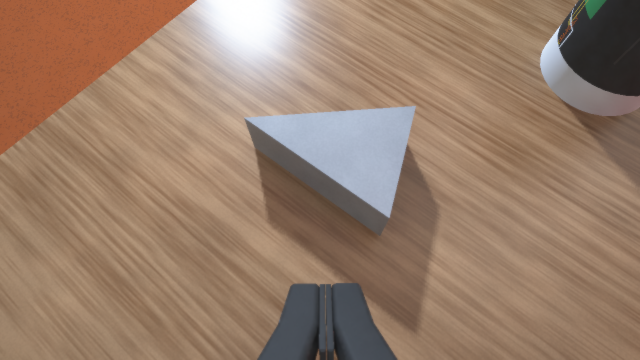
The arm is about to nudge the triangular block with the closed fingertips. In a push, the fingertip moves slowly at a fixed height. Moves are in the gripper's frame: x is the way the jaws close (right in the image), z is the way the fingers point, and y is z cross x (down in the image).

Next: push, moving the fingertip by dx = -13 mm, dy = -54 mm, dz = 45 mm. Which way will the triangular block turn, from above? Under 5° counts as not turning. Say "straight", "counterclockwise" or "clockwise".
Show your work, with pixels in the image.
The push goes from (325, 296) to (291, 118).
In the image, it goes mostly up.
The center of mass is at (346, 158).
The push's line passes left of the center of mass.
Pushing up, left of the center of mass, turns it clockwise.
Answer: clockwise

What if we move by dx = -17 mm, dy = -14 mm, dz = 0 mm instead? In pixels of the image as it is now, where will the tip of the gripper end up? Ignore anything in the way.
(273, 258)

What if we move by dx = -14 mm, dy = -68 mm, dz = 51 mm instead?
(287, 82)
